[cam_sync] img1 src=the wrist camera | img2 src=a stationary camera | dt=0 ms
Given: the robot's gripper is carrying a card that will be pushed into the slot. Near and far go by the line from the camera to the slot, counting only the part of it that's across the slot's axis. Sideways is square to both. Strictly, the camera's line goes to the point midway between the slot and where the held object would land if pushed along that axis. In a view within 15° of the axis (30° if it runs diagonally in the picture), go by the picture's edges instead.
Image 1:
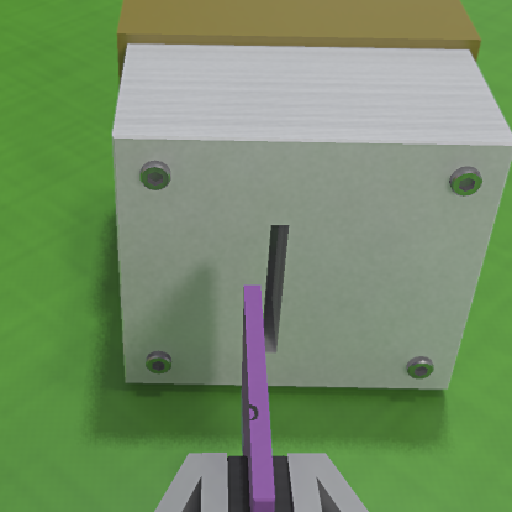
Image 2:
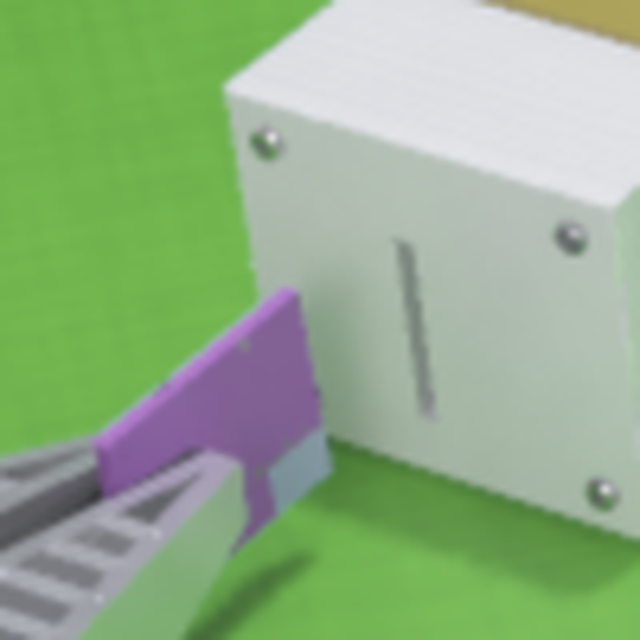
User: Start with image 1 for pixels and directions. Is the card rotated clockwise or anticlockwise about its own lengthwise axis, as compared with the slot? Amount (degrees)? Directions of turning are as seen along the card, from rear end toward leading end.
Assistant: Anticlockwise, 2 degrees
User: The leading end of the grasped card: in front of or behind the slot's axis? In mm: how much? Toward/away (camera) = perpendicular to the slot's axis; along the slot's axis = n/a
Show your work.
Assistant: Image 1: leading end at (250, 353), slot at (273, 292)
Image 2: leading end at (308, 377), slot at (416, 331)
Let g be the gap along the axis, d the offset away from image 1's camera, and s the offset to the right in image 1
s ≈ -3.8 mm
In image 1 it looks 7.7 mm out along the axis: 0.66 g + 0.76 d + 0.02 s = 7.7
In image 2 it looks -3.7 mm across the axis (down is positive): 0.77 d + 0.64 s = -3.7
Solving: g = 13.7 mm, d = -1.6 mm
Final answer: In front, 1.6 mm
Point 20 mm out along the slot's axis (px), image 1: (282, 395)
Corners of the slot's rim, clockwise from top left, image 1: (270, 225), (289, 225), (276, 352), (260, 352)
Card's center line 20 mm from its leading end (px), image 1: (256, 476)
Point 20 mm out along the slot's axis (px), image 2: (304, 426)
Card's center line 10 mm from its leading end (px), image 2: (251, 426)
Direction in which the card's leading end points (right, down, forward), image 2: [0.44, -0.49, 0.75]
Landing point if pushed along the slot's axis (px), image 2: (386, 313)
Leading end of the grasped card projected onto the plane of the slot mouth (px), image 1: (246, 285)
